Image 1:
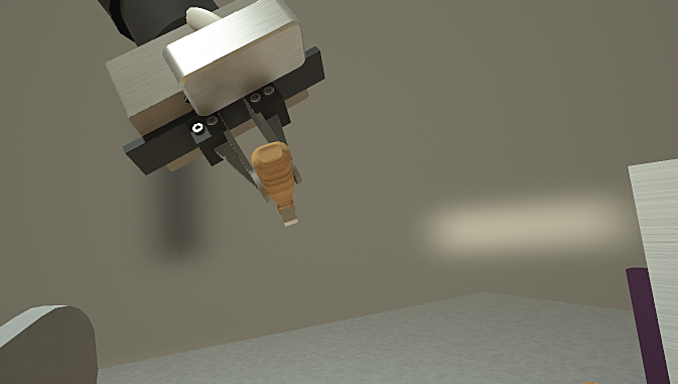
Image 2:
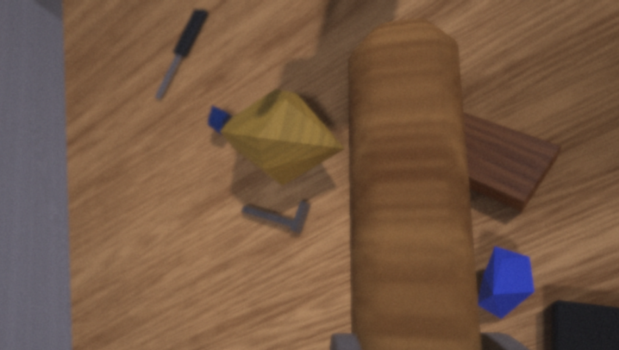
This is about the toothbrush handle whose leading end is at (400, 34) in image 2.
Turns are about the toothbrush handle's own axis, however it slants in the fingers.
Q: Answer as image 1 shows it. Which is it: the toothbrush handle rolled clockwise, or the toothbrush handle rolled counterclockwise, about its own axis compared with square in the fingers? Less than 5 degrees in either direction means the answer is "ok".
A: Clockwise

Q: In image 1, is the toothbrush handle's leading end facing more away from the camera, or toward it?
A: Toward
